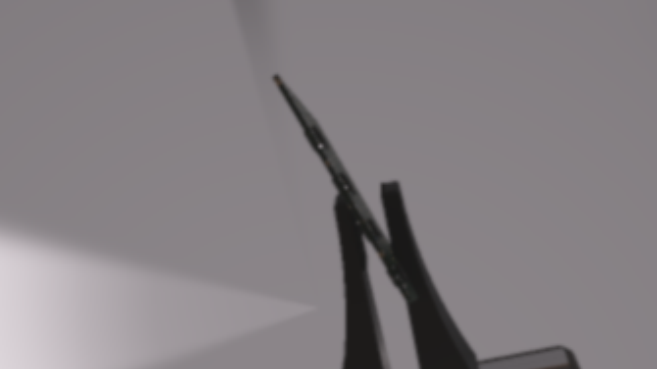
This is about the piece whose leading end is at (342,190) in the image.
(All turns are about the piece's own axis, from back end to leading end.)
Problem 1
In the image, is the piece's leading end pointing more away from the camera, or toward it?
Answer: toward

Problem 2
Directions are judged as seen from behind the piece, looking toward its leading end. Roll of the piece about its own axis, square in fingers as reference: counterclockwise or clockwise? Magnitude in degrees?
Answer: clockwise, 20°
